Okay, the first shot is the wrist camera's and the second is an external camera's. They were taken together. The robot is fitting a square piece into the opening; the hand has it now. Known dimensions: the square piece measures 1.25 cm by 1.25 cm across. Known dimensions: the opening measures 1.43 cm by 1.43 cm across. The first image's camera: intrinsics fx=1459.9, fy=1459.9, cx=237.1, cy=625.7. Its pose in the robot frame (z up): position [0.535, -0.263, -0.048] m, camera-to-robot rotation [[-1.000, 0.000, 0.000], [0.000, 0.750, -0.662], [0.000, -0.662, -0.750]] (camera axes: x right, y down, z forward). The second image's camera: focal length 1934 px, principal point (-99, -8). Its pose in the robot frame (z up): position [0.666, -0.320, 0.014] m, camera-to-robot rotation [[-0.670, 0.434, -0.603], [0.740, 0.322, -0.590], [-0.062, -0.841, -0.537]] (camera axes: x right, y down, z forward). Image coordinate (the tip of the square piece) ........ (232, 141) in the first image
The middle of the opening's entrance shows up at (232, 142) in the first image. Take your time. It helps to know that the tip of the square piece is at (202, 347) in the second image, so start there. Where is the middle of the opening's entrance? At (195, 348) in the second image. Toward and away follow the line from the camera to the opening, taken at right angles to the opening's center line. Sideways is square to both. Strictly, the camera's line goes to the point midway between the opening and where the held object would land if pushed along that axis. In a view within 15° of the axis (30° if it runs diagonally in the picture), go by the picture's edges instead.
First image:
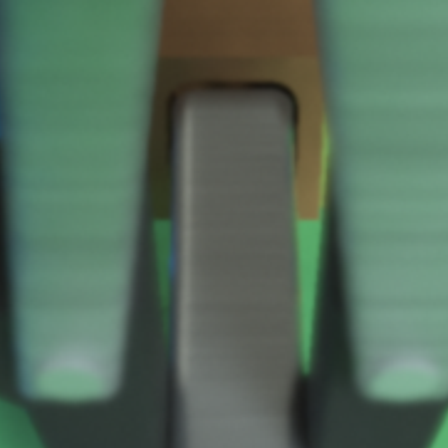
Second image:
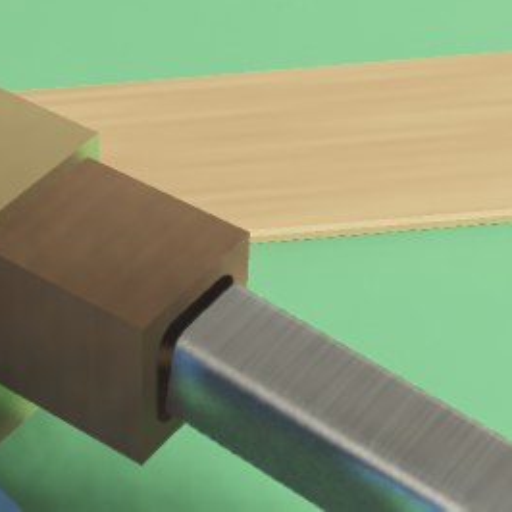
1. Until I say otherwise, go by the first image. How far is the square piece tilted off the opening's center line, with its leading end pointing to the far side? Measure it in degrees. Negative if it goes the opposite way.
-6

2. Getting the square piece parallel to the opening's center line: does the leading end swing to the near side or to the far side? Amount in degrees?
far side, 6 degrees

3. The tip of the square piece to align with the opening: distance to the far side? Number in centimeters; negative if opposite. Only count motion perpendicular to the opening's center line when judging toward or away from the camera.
0.06

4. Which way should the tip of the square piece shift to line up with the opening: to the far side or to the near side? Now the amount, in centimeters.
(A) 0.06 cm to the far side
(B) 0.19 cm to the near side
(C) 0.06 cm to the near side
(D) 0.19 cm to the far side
A

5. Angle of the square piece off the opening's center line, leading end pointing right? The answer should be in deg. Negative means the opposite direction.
-1

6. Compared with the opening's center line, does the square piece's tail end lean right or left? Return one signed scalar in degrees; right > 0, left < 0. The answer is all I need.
1
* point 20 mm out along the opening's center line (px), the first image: (232, 249)
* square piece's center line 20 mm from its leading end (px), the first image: (234, 266)
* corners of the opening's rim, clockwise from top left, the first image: (164, 80), (300, 80), (296, 200), (169, 200)
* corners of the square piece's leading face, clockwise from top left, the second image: (175, 339), (242, 275), (228, 355), (163, 420)
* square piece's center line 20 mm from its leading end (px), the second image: (366, 445)
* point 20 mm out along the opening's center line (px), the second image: (359, 433)
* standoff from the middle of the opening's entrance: 0.09 cm
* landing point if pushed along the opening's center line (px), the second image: (196, 344)
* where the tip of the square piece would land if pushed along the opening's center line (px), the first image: (232, 137)
